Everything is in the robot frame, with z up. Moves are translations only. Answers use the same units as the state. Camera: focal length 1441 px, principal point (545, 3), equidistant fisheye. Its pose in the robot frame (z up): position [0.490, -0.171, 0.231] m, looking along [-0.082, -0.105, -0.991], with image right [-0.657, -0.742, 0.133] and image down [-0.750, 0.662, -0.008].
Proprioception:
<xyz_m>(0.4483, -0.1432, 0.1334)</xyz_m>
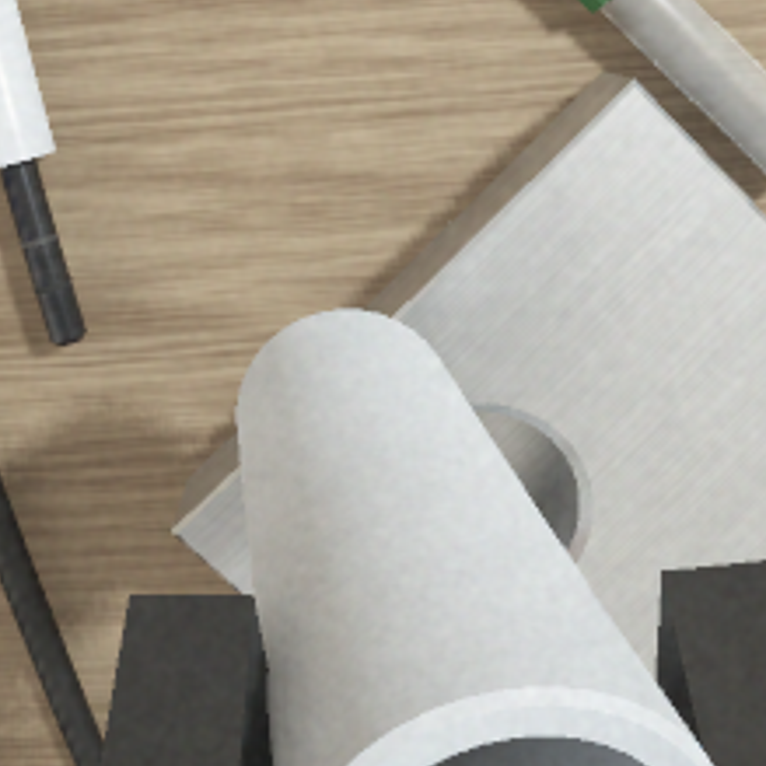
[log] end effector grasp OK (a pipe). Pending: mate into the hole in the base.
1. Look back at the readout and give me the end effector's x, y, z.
(0.4483, -0.1432, 0.1334)
